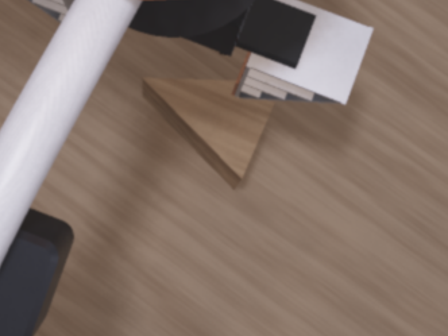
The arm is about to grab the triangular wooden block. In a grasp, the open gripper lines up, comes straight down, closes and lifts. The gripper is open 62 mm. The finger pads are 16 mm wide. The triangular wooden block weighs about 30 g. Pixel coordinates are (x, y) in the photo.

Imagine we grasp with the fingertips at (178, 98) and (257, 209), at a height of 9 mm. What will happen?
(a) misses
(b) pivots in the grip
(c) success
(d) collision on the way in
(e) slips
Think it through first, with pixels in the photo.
Way in: a finger hits the triangular wooden block at (183, 79).
Answer: d
